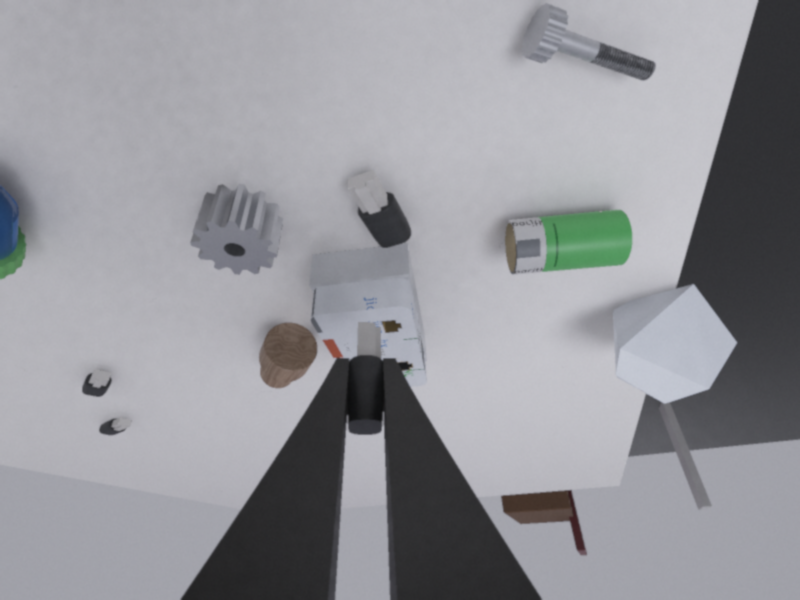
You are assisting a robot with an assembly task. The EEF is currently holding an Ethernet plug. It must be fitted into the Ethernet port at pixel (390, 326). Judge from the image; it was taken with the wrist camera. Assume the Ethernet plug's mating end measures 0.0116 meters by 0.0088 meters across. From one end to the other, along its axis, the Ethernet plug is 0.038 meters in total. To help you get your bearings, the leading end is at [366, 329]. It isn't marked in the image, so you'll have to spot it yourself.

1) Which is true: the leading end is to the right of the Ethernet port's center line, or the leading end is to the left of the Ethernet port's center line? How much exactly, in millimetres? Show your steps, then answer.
Leading end at [366, 329], Ethernet port at [390, 326]
Gap along the axis ≈ 24.4 mm
Pushed straight in, it lands at [367, 279]
Its miss has a component of 22.4 px left
Scale that way ≈ 2.18 px/mm
Offset = 22.4 / 2.18 = 10.3 mm
Answer: left, 10.3 mm

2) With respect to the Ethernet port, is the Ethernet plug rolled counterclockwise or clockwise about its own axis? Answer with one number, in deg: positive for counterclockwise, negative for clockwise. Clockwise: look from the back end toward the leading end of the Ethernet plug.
-12

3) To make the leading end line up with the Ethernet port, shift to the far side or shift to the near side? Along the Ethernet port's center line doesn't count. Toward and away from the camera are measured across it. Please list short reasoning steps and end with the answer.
Leading end at [366, 329], Ethernet port at [390, 326]
Gap along the axis ≈ 24.4 mm
Pushed straight in, it lands at [367, 279]
Its miss has a component of 47.3 px to the near side
Scale that way ≈ 1.19 px/mm
Offset = 47.3 / 1.19 = 39.7 mm
Answer: far side

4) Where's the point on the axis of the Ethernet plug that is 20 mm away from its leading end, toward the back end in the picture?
[365, 377]
